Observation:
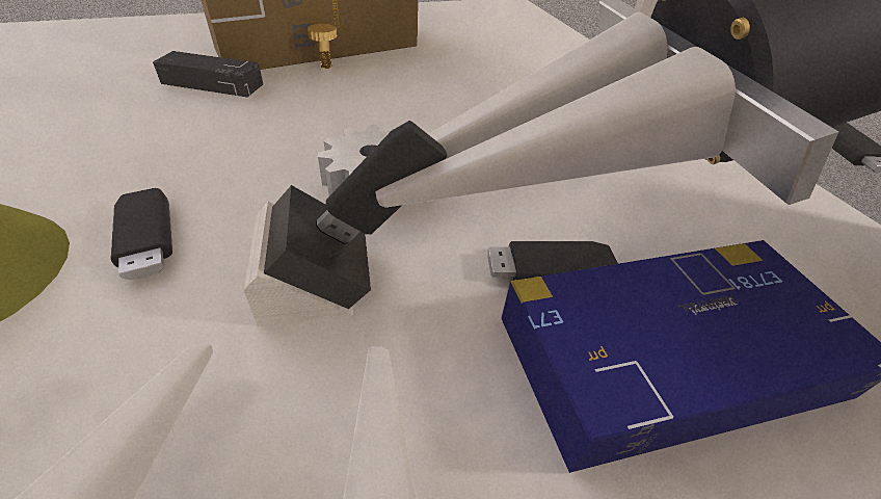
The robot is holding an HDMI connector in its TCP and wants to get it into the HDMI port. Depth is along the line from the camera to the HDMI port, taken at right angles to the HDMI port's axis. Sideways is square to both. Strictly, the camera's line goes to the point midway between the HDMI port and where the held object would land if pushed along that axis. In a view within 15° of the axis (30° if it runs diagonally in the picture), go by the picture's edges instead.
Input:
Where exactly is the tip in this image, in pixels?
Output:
x=333, y=233
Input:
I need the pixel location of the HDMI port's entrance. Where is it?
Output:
x=332, y=233
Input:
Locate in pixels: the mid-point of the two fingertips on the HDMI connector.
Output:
x=376, y=186
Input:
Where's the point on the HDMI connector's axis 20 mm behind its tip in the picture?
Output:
x=368, y=197
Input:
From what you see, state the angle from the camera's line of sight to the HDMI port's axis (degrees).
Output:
58
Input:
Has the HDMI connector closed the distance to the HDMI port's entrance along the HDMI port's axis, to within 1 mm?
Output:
Yes
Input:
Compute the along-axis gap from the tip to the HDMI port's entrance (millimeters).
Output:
0.2
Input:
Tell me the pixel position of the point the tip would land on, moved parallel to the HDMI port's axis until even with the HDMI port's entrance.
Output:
x=332, y=233
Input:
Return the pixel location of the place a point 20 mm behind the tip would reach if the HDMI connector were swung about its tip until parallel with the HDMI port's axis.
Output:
x=368, y=197
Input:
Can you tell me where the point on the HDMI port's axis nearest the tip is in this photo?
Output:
x=332, y=233
